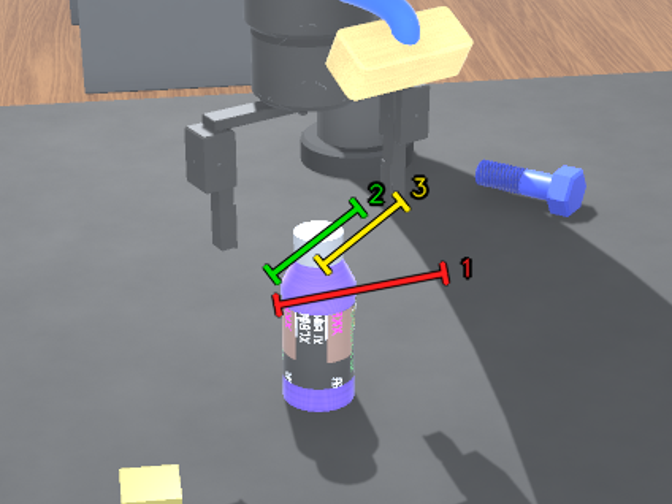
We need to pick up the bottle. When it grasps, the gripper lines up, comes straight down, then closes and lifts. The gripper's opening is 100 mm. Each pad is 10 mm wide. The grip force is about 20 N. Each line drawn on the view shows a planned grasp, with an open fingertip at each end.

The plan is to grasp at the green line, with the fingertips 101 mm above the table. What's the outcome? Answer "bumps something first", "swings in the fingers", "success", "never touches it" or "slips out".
success
